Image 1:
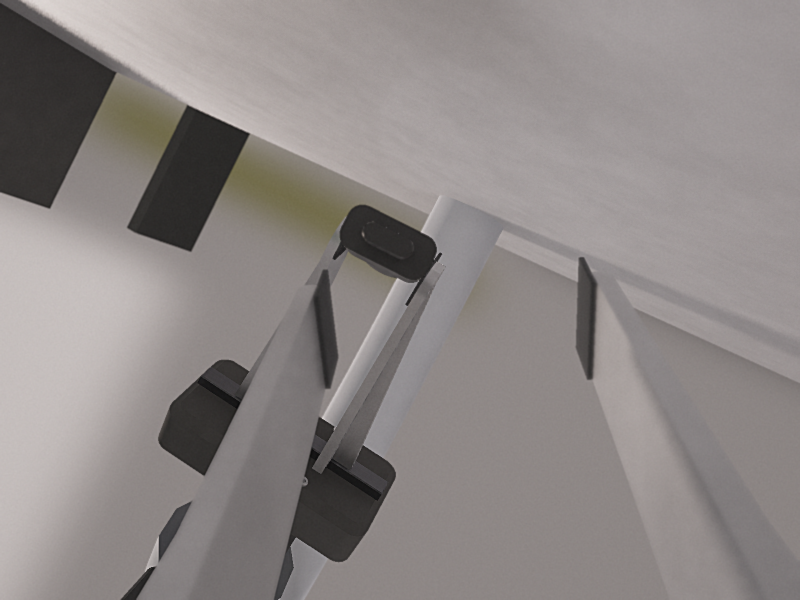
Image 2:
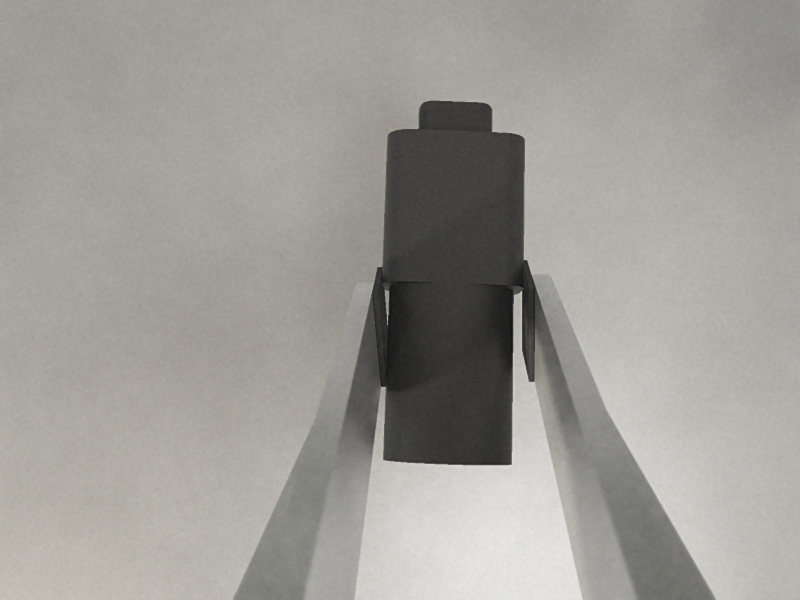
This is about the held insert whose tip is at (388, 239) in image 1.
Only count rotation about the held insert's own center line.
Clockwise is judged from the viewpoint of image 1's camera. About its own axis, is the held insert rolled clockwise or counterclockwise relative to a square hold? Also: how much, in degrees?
5.5 degrees counterclockwise

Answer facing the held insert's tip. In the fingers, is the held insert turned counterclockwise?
Yes

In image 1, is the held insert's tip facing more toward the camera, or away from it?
Toward
